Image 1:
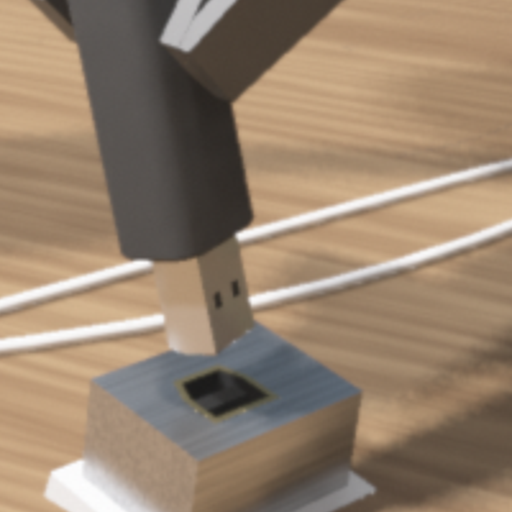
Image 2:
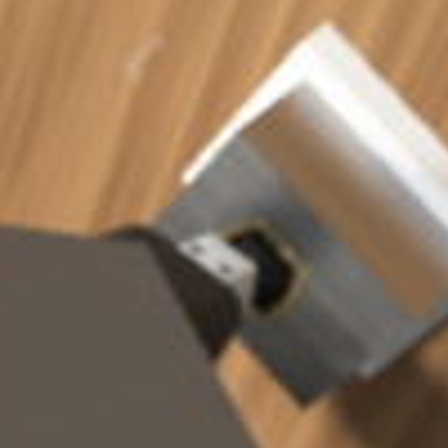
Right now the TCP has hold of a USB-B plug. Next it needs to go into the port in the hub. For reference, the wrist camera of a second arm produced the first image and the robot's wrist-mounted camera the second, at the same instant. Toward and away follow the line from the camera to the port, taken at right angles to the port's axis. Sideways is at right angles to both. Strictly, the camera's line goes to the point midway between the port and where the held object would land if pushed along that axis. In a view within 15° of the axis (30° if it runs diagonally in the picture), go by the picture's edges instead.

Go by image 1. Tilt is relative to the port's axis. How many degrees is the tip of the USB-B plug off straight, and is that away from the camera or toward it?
10°, toward the camera
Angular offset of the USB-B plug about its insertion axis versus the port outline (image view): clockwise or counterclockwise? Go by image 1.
counterclockwise
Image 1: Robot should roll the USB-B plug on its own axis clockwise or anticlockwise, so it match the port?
clockwise
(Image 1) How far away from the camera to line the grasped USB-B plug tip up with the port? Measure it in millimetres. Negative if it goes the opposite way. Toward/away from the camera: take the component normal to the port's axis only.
0
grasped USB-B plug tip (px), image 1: (209, 341)
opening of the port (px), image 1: (221, 391)
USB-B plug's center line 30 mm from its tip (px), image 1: (157, 84)
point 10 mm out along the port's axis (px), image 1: (231, 315)
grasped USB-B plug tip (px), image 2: (215, 279)
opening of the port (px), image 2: (257, 268)
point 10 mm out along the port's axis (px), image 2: (203, 314)
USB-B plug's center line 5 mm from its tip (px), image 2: (195, 289)
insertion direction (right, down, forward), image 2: [0.63, -0.53, 0.56]
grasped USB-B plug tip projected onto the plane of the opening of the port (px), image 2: (251, 249)
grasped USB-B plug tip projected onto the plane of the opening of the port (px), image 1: (203, 391)
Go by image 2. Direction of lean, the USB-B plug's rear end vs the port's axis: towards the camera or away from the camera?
towards
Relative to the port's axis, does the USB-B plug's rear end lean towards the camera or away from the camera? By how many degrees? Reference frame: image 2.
towards, 19 degrees
